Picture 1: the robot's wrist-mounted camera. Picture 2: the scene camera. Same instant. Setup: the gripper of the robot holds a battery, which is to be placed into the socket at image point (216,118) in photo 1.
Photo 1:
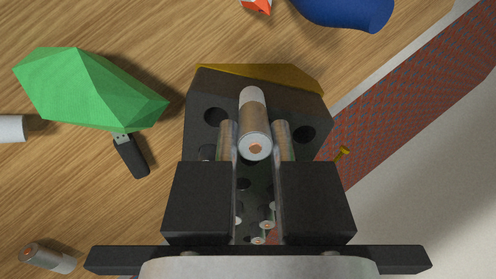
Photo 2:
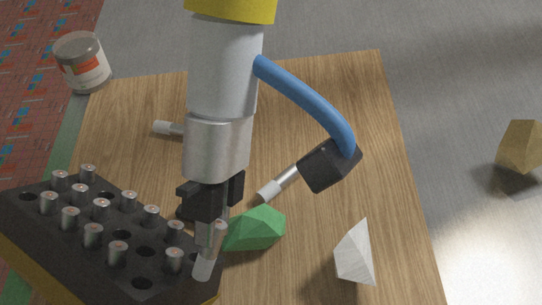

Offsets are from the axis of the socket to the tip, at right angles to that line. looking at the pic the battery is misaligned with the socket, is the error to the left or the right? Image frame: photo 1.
to the right
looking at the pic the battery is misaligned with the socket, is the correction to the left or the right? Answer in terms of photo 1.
to the left
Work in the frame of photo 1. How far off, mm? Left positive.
-20.2 mm
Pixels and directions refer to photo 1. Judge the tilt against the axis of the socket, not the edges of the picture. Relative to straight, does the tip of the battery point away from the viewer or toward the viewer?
away
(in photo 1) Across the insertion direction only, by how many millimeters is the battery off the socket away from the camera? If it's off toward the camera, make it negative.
-17.5 mm
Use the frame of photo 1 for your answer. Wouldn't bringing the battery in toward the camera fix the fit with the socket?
No
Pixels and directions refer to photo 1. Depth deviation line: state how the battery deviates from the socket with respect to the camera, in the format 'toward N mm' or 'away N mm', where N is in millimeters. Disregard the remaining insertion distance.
toward 17.5 mm
